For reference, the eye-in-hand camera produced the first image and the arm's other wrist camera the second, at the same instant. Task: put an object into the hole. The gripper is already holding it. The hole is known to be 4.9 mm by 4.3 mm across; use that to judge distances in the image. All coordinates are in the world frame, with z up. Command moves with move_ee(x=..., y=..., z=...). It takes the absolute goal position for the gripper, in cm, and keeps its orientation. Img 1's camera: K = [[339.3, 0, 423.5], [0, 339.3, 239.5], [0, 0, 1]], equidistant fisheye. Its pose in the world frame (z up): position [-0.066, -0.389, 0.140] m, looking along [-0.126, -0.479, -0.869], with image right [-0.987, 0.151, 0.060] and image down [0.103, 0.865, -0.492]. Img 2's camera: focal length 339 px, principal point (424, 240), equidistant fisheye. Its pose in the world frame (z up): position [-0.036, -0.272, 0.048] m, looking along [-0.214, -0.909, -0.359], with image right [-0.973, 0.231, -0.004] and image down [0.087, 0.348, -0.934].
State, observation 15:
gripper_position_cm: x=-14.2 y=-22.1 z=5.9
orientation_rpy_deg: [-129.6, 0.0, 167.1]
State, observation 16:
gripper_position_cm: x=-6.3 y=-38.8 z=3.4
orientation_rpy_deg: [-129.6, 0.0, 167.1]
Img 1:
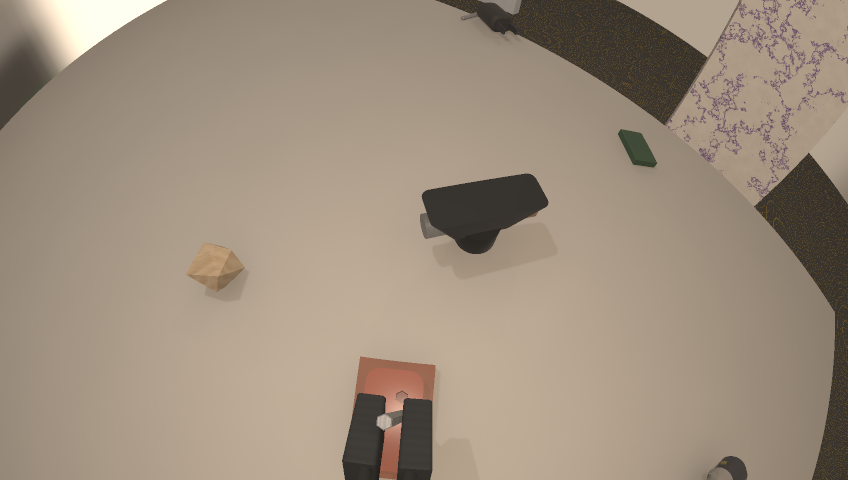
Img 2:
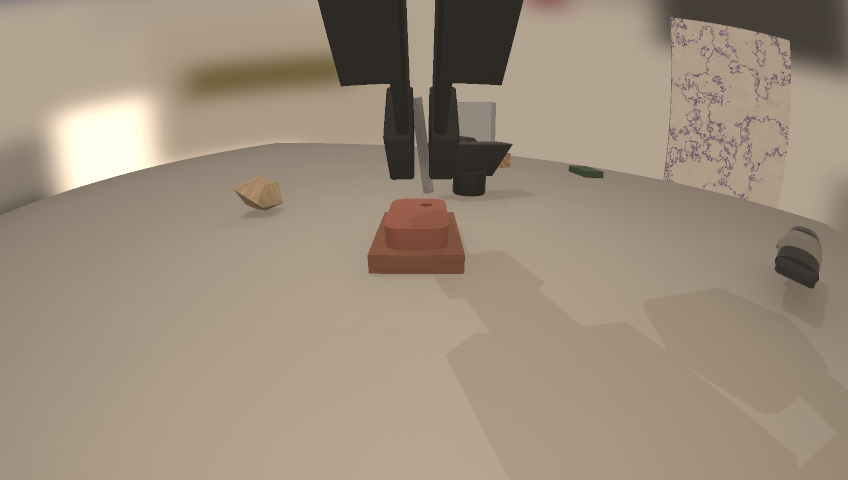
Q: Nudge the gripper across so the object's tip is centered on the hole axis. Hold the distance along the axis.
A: move_ee(x=-6.4, y=-39.5, z=3.4)

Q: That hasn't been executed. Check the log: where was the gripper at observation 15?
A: x=-14.2 y=-22.1 z=5.9
